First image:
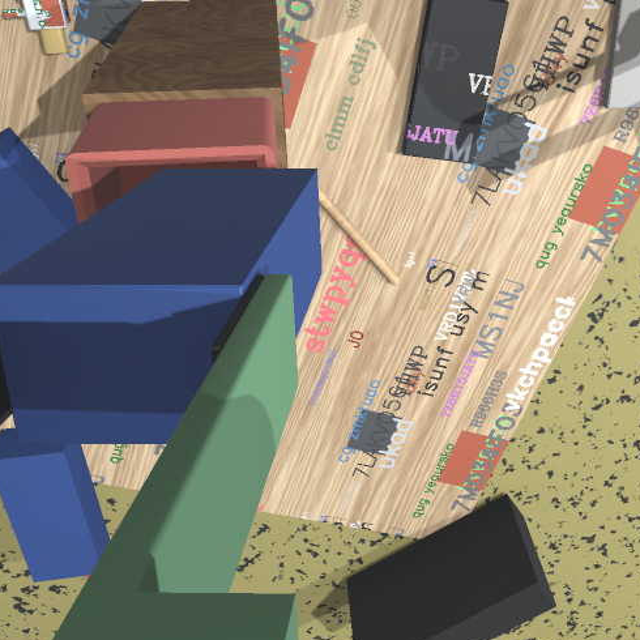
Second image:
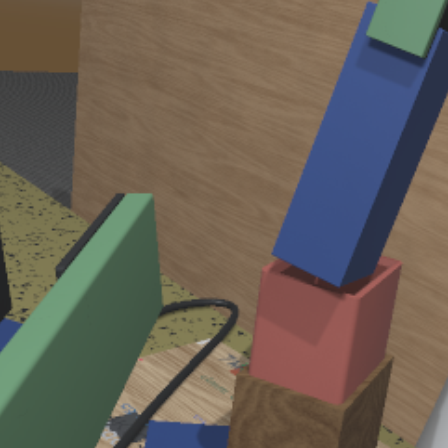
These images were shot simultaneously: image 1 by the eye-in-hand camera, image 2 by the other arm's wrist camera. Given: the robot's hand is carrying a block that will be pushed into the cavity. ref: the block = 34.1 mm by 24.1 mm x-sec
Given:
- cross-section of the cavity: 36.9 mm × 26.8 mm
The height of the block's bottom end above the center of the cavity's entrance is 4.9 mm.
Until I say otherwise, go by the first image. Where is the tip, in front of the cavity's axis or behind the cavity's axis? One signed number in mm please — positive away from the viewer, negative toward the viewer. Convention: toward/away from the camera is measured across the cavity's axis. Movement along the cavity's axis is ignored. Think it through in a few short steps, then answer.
The first image: tip at (244, 221), cavity at (180, 222)
The second image: tip at (324, 264), cavity at (335, 265)
Let g be the gap along the axis, d the offset away from the first image's camera, and s the offset to the right in the first image
s ≈ 14.0 mm
In the first image it looks -3.5 mm out along the axis: 0.42 g + 0.91 d - 0.08 s = -3.5
In the second image it looks -0.4 mm out along the axis: 0.94 g + 0.19 d - 0.29 s = -0.4
Solving: g = 4.9 mm, d = -4.9 mm
So: -4.9

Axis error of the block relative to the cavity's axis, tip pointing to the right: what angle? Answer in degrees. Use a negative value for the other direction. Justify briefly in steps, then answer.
Tip at (244, 221)
50 mm back along its center line: (185, 294)
If it were straight, that would be at (238, 336)
The difference has a component of 58.9 px to the left
At about 5.91 px/mm, that's 58.9 / 5.91 = 10.0 mm
Its rear end leans asin(10.0 / 50) = 12° that way, so its tip points to the right
So: +12

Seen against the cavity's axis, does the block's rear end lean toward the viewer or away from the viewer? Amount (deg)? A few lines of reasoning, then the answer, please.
Tip at (244, 221)
50 mm back along its center line: (185, 294)
If it were straight, that would be at (238, 336)
The difference has a component of 31.2 px toward the viewer
At about 4.96 px/mm, that's 31.2 / 4.96 = 6.3 mm
Its rear end leans asin(6.3 / 50) = 7° that way, so its tip points away from the viewer
So: toward, 7°
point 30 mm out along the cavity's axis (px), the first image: (168, 283)
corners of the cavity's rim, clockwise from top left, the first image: (86, 170), (256, 163), (266, 269), (108, 279)
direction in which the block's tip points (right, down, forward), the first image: [0.02, -0.37, 0.93]
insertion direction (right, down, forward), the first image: [-0.15, -0.52, 0.84]
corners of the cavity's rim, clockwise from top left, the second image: (276, 269), (321, 242), (389, 261), (351, 292)
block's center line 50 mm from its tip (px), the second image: (382, 119)
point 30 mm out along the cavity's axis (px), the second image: (348, 181)
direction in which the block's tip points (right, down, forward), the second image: [-0.36, 0.91, 0.22]
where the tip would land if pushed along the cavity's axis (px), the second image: (322, 278)
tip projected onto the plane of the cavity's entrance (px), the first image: (245, 212)
